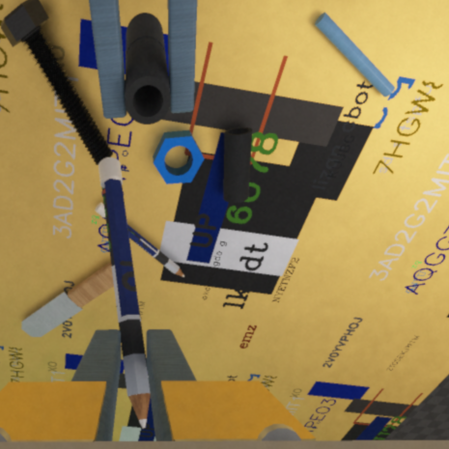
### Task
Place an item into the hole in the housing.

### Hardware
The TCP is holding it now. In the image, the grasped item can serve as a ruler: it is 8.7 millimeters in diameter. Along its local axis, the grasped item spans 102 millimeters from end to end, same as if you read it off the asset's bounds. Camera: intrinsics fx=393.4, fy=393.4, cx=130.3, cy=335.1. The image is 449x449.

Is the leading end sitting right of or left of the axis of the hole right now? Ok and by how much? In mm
left, 15 mm
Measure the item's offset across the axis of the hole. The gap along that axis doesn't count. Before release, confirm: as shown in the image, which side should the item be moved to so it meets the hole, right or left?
Right
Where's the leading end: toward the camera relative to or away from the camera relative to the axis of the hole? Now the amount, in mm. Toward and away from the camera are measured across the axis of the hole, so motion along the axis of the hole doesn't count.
away, 20 mm
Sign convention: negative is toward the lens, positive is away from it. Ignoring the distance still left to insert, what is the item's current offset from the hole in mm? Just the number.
20
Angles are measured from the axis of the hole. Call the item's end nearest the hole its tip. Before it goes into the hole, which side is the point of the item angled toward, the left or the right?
It's angled toward the left.
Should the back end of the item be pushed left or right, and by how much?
Left, 7.4°
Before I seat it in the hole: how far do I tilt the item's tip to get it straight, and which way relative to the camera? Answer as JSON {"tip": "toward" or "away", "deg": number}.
{"tip": "away", "deg": 18.7}
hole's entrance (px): [147, 101]
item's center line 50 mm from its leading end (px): [124, 279]
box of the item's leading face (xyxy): [100, 157, 117, 168]
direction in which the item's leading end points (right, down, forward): [-0.12, -0.96, 0.27]
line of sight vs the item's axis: 50.8°
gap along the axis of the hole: 8 mm
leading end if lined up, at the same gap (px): [148, 112]
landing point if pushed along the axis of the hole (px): [109, 152]
